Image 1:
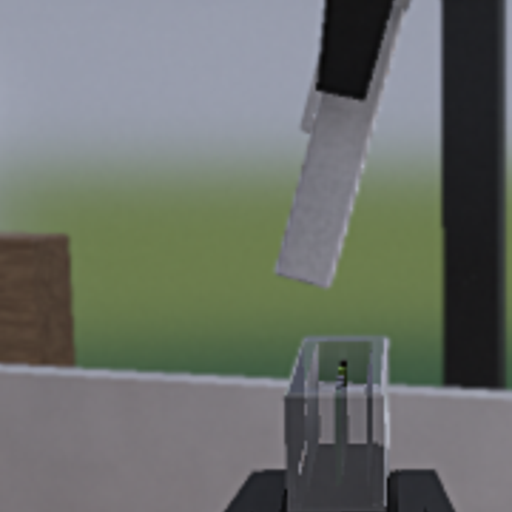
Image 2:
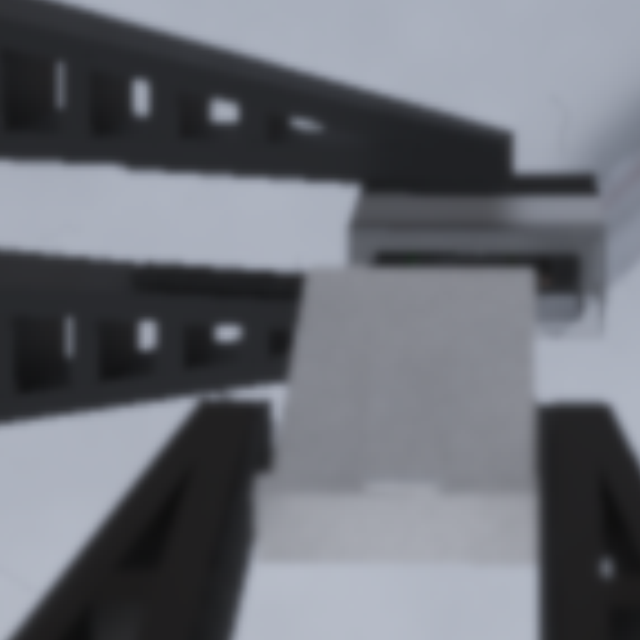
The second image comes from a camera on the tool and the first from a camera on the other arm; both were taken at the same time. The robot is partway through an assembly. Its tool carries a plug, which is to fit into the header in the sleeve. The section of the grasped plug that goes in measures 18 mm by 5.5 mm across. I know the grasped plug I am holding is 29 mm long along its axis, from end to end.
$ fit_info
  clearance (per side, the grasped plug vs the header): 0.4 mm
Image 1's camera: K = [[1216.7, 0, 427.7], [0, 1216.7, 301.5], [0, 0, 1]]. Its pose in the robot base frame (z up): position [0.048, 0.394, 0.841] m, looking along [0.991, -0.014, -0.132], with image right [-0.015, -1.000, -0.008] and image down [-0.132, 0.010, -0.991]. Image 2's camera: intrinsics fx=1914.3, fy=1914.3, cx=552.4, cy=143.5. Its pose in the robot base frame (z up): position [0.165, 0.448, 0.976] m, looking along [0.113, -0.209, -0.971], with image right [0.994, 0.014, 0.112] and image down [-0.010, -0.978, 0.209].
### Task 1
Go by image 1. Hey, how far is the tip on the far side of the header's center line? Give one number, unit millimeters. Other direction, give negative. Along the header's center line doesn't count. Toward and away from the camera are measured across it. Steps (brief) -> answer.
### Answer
Image 1: tip at (309, 264), header at (340, 362)
Image 2: tip at (421, 294), header at (476, 286)
Let g be the gap along the axis, d the offset away from image 1's camera, and s the offset to the right in image 1
s ≈ -3.0 mm
In image 1 it looks 10.1 mm out along the axis: 0.96 g + 0.27 d = 10.1
In image 2 it looks -4.3 mm across the axis (right is positive): 0.99 d + 0.12 s = -4.3
Solving: g = 11.6 mm, d = -4.0 mm
Answer: -4.0

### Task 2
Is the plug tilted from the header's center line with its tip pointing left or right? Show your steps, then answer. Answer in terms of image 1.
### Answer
Tip at (309, 264)
10 mm back along its center line: (334, 170)
If it were straight, that would be at (306, 166)
The difference has a component of 27.5 px right
At about 10.01 px/mm, that's 27.5 / 10.01 = 2.7 mm
Its tail end leans asin(2.7 / 10) = 16° that way, so its tip points left
Answer: left

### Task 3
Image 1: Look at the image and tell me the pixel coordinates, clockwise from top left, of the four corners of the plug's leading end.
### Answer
(291, 241), (339, 255), (329, 290), (273, 274)

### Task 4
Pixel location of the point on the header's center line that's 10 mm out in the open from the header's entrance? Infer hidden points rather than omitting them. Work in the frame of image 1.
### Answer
(338, 271)

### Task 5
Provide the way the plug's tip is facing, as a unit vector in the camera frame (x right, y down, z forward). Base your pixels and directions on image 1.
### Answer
[-0.27, 0.94, 0.21]

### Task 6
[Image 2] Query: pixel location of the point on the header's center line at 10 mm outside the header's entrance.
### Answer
(474, 321)

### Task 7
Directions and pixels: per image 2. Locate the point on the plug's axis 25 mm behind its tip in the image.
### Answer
(405, 492)

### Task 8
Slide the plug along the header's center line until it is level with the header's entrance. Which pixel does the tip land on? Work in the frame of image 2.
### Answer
(427, 256)

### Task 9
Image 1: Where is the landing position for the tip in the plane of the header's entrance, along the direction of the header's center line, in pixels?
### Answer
(311, 373)

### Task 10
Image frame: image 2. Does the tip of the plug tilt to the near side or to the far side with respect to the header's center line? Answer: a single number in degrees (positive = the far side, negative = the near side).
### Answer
-16

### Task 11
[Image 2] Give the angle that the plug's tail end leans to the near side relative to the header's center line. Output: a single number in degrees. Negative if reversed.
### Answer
-16

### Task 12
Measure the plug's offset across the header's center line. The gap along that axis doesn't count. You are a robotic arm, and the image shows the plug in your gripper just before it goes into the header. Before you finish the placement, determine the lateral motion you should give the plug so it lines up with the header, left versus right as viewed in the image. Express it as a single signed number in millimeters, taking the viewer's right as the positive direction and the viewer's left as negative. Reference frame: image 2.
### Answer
+4.5 mm

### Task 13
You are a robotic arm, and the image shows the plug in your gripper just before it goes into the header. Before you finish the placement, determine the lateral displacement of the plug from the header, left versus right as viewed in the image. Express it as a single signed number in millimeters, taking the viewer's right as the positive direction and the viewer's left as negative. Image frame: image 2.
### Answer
-4.5 mm
